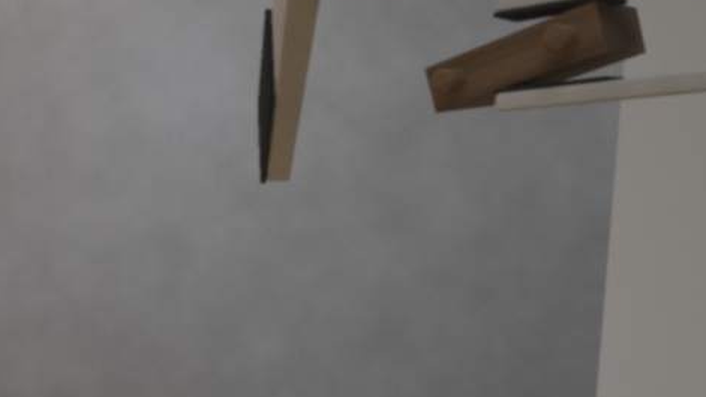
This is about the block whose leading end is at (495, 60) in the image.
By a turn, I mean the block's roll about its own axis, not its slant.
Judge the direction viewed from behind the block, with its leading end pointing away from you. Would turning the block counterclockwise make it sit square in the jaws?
Yes

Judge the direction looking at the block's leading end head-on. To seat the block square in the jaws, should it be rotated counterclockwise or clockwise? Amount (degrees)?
Clockwise, 13 deg

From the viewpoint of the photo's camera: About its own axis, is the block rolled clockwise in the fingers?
No

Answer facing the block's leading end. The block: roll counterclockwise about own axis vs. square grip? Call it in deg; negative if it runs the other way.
+13
